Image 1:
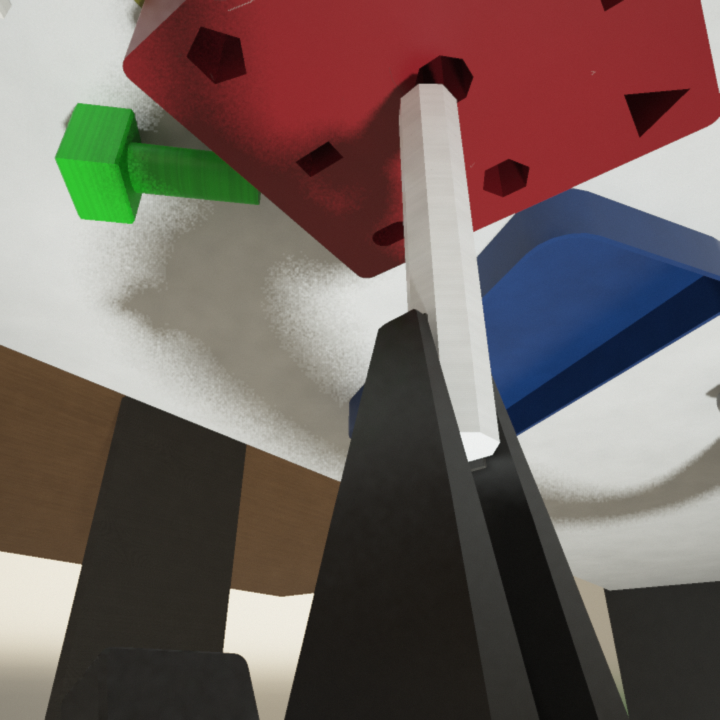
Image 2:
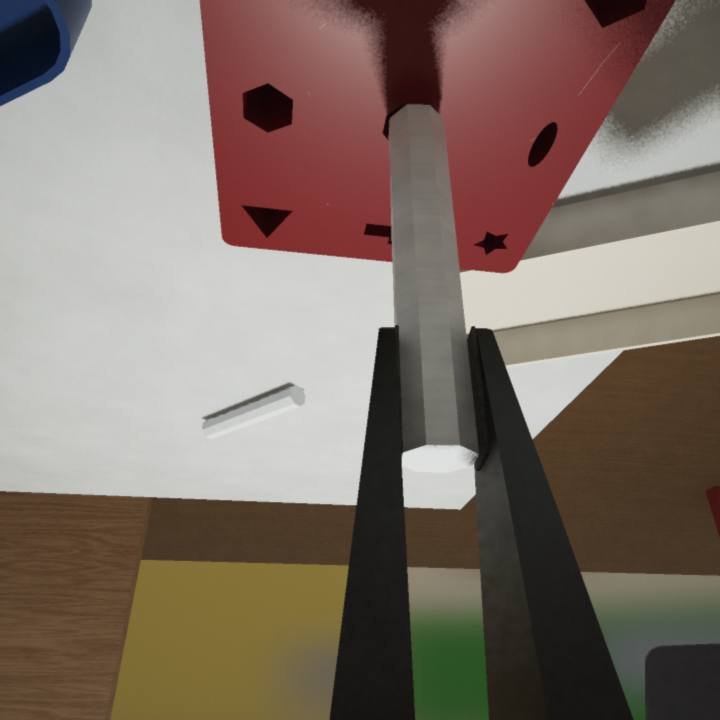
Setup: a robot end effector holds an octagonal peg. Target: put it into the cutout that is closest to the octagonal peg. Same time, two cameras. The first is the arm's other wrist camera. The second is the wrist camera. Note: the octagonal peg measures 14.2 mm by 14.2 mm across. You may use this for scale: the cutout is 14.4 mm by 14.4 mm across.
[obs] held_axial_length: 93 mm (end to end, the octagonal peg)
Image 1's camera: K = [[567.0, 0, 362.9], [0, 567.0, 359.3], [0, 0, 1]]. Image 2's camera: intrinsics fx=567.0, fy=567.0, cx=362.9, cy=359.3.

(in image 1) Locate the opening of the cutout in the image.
x=443, y=83

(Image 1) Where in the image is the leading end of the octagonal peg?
x=427, y=109

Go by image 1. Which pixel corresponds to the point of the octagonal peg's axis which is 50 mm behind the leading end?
x=439, y=258

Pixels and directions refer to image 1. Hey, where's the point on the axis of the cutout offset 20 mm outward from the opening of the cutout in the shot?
x=448, y=134

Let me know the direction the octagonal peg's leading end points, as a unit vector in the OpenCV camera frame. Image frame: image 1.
[0.00, -0.86, 0.50]

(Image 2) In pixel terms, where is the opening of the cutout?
x=409, y=127

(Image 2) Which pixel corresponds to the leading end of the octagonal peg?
x=415, y=128

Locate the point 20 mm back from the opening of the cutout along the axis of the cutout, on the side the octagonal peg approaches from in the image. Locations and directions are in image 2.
x=412, y=177

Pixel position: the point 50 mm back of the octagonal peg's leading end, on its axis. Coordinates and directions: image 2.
x=425, y=275

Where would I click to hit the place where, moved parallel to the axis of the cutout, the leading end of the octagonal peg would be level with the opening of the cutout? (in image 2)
x=414, y=112

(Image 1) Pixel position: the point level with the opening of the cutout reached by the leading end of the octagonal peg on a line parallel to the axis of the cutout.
x=425, y=93

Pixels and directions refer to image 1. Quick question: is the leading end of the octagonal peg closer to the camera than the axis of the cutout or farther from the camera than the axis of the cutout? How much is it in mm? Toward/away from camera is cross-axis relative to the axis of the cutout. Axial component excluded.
farther, 1.9 mm

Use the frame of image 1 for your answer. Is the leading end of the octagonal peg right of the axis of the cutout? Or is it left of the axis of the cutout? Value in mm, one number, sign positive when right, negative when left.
-4.8

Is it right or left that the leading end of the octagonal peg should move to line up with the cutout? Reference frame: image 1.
right
